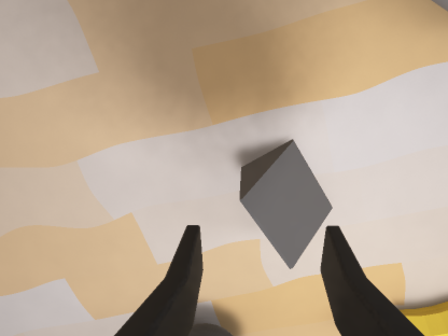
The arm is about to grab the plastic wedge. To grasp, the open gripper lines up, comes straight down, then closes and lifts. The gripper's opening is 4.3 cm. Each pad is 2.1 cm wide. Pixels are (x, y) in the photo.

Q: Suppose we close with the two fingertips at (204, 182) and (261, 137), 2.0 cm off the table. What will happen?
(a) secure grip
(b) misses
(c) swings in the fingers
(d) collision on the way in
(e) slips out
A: b
